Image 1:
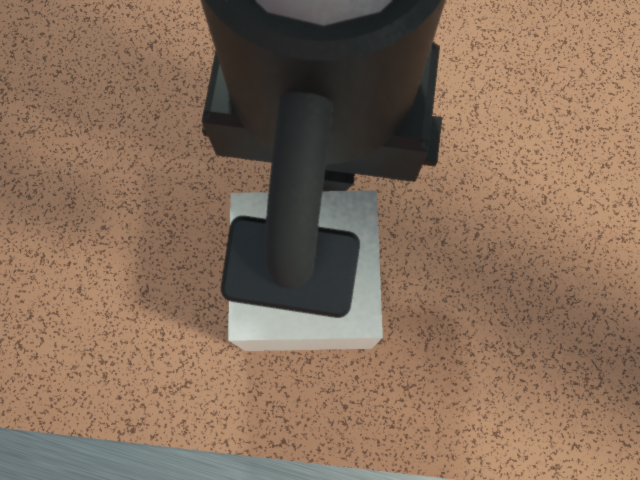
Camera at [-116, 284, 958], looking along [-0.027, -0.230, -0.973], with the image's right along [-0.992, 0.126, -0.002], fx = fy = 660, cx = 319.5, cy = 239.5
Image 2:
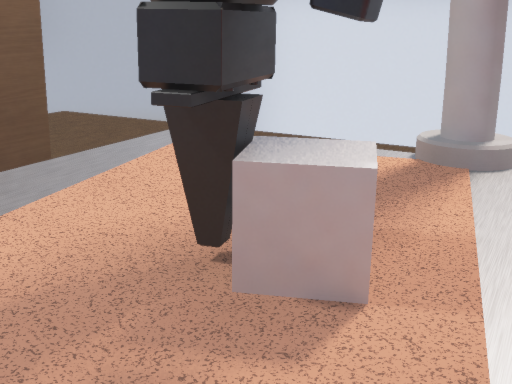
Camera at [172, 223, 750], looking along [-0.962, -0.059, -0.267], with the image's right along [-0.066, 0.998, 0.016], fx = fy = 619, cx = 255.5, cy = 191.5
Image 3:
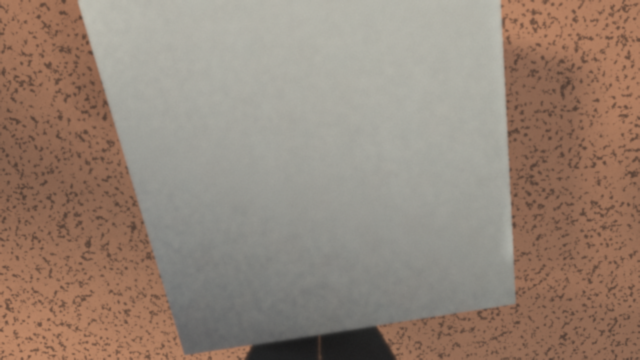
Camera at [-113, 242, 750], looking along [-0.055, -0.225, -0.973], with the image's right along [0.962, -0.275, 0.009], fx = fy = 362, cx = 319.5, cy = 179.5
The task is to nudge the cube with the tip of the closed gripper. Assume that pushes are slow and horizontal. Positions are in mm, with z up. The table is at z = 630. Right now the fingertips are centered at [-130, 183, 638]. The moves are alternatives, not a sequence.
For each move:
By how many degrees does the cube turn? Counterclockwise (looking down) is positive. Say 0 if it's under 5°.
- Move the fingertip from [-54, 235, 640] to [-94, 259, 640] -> 27
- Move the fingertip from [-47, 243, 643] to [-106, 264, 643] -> 38
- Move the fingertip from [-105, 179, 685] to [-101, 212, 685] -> 13
